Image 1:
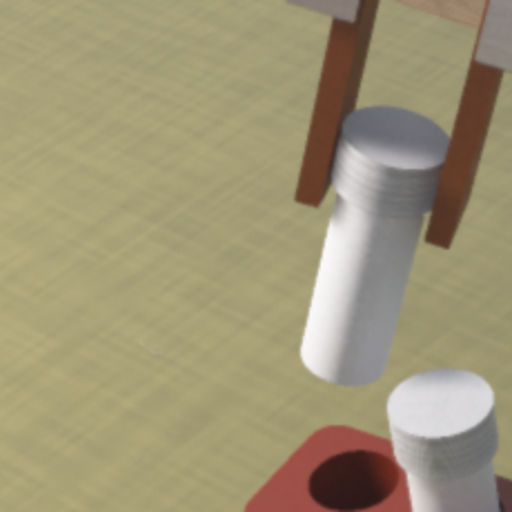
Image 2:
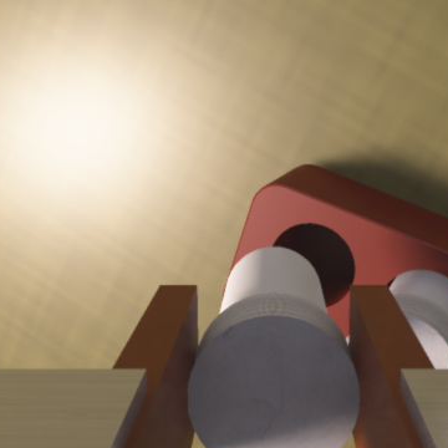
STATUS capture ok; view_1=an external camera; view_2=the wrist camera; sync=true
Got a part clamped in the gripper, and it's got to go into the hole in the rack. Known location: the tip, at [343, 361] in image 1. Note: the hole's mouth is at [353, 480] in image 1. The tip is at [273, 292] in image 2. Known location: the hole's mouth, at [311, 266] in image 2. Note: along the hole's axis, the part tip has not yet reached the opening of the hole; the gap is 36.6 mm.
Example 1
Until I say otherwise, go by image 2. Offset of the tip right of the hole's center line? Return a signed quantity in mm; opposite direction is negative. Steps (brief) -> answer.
Tip at [273, 292], hole at [311, 266]
Gap along the axis ≈ 36.6 mm
Pushed straight in, it lands at [316, 251]
Its miss has a component of 4.7 px right
Scale that way ≈ 3.6 px/mm
Offset = 4.7 / 3.6 = 1.3 mm
=> 1.3
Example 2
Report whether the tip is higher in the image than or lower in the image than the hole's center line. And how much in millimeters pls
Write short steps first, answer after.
Tip at [273, 292], hole at [311, 266]
Gap along the axis ≈ 36.6 mm
Pushed straight in, it lands at [316, 251]
Its miss has a component of 16.0 px up in the image
Scale that way ≈ 3.57 px/mm
Offset = 16.0 / 3.57 = 4.5 mm
=> 4.5 mm higher
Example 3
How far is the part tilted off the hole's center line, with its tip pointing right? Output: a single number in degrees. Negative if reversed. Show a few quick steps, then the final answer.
Tip at [273, 292]
50 mm back along its center line: [273, 361]
If it were straight, that would be at [184, 379]
The difference has a component of 84.8 px right
At about 5.44 px/mm, that's 84.8 / 5.44 = 15.6 mm
Its rear end leans asin(15.6 / 50) = 18° that way, so its tip points left
=> -18
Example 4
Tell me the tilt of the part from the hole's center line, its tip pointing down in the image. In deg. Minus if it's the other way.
5
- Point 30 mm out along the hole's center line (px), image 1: [337, 392]
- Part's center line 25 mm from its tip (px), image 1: [362, 282]
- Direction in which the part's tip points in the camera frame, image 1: [-0.21, 0.75, 0.63]
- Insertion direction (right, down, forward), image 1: [0.12, 0.75, 0.65]
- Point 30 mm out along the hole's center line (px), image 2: [277, 301]
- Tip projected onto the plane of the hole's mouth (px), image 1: [362, 469]
